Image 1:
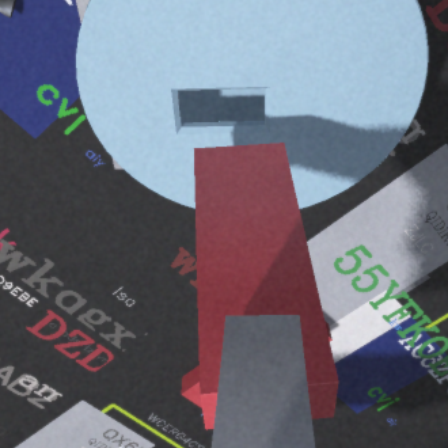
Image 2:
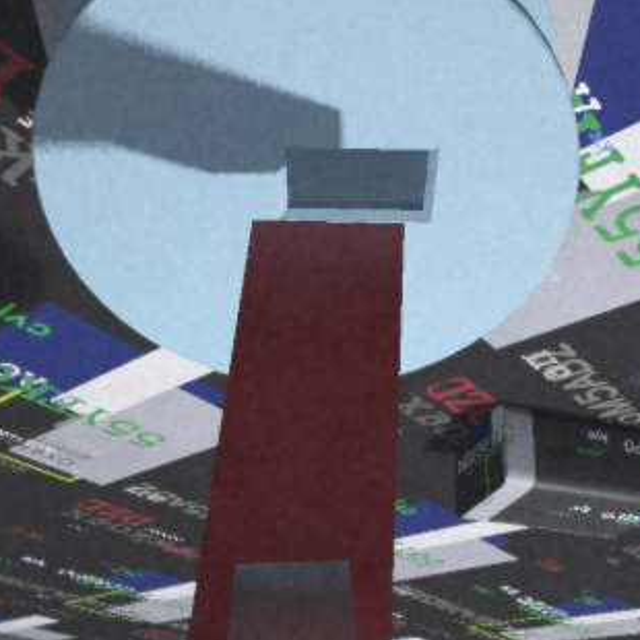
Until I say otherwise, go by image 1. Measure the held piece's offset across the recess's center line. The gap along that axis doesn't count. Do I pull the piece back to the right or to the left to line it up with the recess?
left
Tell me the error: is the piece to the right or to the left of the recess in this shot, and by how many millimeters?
To the right, 3.6 millimeters
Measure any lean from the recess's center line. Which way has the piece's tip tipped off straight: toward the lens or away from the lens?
Away from the lens, by 5.2°.
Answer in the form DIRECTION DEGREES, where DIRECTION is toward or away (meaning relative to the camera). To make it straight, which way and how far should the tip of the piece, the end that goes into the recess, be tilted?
toward 5.2
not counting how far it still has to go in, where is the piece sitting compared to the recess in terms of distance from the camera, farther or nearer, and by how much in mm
farther, 2.3 mm
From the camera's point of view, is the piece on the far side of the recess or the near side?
The far side
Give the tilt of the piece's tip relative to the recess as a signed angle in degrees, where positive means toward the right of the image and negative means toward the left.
-2.0°
